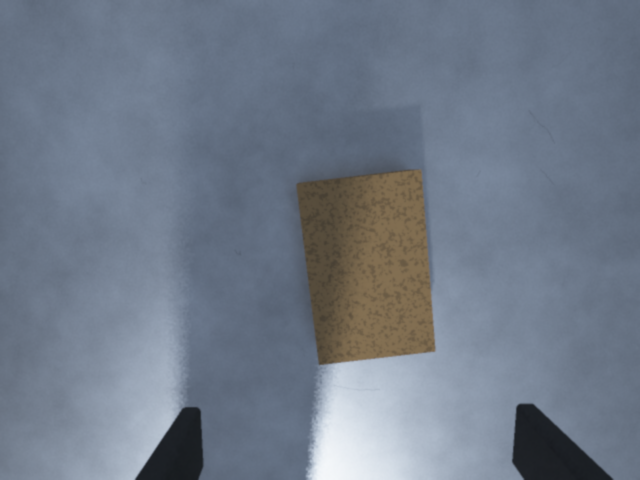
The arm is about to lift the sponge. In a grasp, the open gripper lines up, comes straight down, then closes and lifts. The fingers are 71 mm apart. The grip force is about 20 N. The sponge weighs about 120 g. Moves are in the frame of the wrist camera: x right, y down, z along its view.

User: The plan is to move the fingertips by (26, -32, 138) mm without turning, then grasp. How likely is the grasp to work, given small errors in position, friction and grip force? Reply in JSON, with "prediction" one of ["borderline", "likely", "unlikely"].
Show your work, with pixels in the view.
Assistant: Open fingertips: (318, 264) and (447, 263)
Their height above the table: 7 mm
Way in: a finger hits the sponge at (316, 257).
Answer: {"prediction": "unlikely"}

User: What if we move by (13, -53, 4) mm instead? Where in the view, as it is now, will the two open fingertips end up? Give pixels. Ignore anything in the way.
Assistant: (261, 204) and (561, 202)

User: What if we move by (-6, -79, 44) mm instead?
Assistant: (221, 135) and (436, 134)
